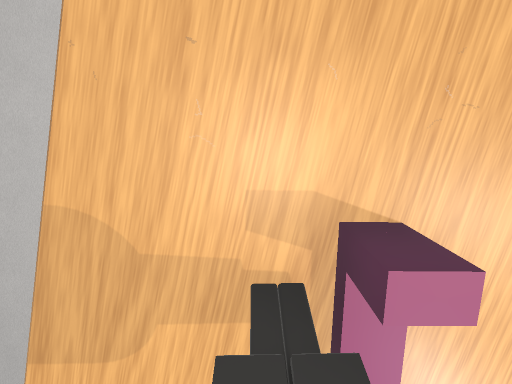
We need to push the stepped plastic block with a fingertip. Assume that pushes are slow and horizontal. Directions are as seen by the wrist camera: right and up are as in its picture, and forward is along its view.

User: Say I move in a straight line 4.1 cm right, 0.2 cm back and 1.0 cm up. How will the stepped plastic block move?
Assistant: It slides along with almost no turn.
